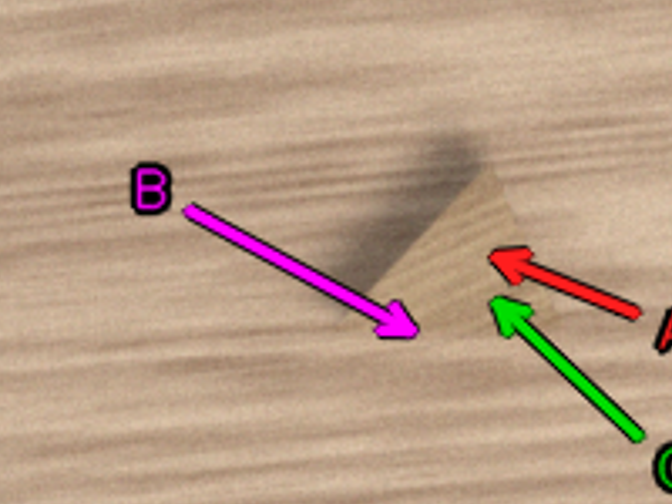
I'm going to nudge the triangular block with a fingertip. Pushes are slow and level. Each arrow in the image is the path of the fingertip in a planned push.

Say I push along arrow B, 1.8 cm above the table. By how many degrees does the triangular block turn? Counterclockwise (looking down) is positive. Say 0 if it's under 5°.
48
